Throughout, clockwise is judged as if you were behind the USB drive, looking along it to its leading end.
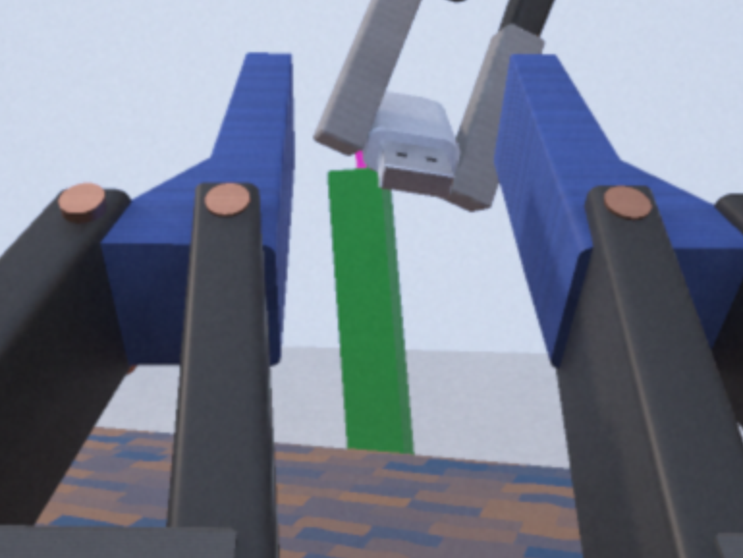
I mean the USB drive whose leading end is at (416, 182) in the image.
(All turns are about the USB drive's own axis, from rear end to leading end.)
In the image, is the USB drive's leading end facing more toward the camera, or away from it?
Toward
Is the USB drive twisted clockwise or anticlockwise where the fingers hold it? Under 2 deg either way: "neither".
Clockwise
